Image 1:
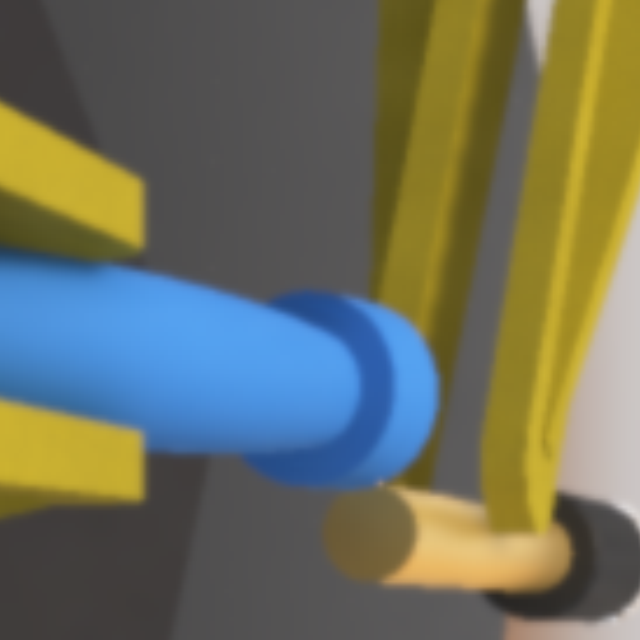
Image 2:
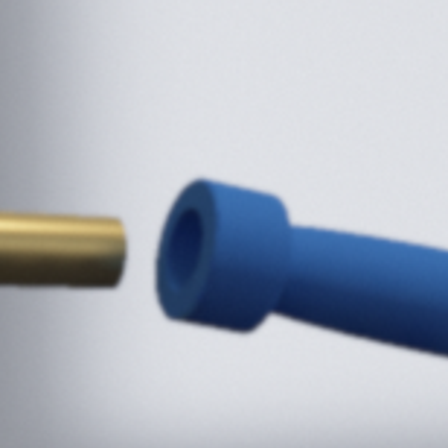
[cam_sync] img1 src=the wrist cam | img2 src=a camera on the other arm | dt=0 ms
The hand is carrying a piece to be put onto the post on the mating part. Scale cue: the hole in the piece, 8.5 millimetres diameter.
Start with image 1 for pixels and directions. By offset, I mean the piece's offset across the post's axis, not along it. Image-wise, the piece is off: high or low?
High
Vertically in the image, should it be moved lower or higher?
Lower
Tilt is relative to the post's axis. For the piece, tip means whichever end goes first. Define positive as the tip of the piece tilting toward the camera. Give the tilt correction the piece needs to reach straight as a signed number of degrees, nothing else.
-8
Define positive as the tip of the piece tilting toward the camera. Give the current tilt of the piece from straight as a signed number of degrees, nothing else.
8
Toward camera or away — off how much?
3 mm away from the camera.
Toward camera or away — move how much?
3 mm toward the camera.
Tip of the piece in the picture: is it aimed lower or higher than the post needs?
higher
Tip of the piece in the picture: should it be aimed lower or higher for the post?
lower
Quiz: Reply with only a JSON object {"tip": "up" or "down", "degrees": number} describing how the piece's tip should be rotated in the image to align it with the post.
{"tip": "down", "degrees": 3}
